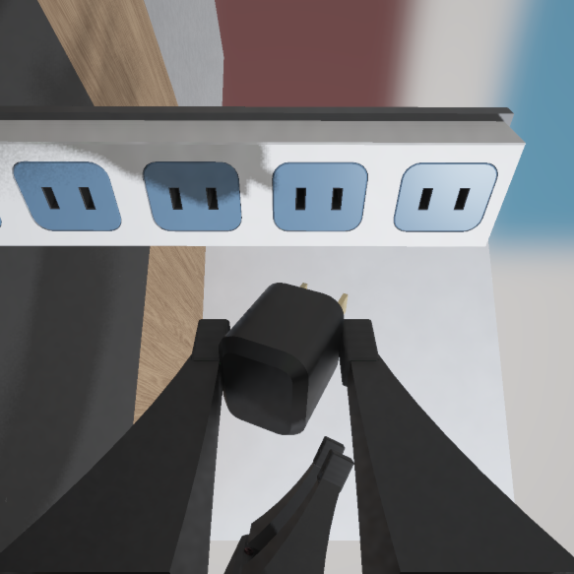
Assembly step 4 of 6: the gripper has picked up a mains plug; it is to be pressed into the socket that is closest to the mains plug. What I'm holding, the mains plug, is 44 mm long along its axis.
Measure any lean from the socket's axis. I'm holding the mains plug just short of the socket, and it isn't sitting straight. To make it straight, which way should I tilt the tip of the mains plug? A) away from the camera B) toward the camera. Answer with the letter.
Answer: B
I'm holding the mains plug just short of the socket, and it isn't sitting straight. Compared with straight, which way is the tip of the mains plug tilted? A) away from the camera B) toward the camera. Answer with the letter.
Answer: A
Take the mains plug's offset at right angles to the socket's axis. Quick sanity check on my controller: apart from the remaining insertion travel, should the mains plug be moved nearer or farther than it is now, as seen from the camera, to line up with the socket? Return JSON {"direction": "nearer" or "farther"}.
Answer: {"direction": "nearer"}
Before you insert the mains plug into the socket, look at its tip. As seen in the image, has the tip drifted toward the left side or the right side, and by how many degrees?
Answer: The right side, 23 degrees
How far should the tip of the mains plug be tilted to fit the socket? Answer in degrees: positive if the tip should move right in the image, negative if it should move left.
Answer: -23°
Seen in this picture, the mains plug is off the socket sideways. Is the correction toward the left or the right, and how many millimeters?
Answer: Toward the right, 1.4 mm
